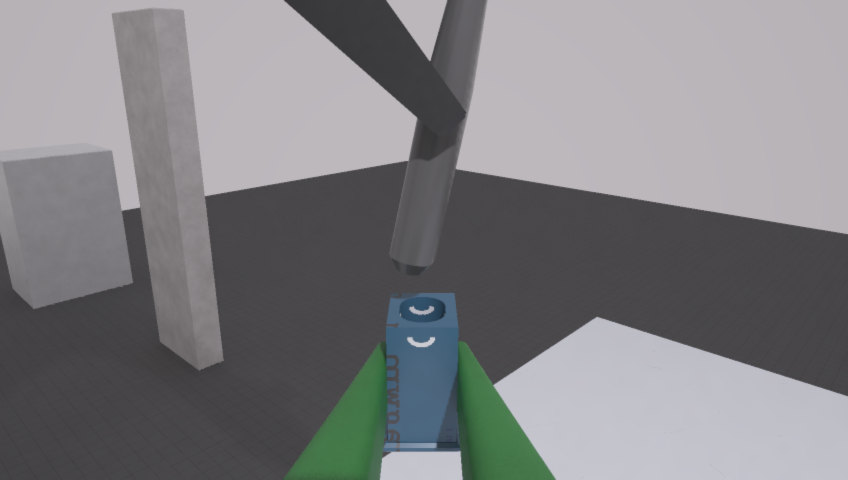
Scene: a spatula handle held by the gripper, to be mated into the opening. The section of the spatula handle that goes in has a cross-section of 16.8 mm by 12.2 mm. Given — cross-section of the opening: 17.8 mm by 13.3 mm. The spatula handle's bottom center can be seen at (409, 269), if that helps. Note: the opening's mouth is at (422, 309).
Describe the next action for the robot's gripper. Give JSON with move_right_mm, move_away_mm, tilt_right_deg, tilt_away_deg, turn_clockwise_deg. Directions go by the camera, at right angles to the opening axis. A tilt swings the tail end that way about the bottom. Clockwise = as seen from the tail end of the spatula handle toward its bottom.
{"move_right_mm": 3.6, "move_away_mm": 0.3, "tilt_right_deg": -12, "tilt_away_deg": -1, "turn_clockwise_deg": -11}
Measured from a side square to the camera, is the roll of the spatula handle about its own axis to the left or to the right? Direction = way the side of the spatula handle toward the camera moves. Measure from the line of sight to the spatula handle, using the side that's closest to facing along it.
Left
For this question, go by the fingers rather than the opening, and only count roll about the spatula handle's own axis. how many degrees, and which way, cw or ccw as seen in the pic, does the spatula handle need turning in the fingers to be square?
11° ccw
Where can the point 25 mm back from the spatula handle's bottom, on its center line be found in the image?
(428, 183)
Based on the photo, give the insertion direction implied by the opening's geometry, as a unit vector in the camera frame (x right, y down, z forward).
[0.00, 0.96, 0.29]
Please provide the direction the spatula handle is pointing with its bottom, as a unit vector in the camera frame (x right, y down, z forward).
[-0.21, 0.94, 0.26]
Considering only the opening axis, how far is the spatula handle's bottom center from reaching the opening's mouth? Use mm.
12.4 mm
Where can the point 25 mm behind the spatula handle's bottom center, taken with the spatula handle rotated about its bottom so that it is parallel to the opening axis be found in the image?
(409, 181)
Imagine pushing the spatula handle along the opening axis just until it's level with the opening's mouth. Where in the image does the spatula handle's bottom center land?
(410, 309)
